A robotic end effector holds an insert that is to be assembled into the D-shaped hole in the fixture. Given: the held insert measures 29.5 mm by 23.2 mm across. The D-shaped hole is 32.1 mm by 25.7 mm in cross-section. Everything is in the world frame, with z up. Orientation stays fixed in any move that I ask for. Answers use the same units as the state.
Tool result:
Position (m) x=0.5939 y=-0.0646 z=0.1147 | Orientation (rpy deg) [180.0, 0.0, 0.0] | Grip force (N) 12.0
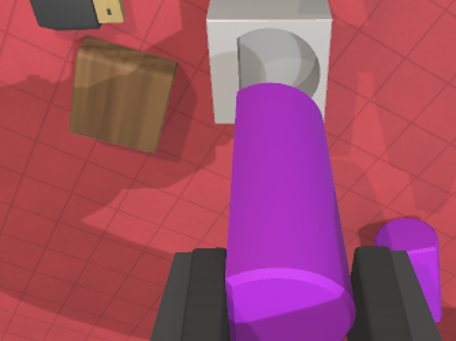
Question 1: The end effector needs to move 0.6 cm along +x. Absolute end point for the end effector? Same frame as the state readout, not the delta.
x=0.5999 y=-0.0646 z=0.1147
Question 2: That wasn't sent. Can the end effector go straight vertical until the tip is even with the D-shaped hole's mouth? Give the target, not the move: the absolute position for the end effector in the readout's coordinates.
x=0.5939 y=-0.0646 z=0.0876
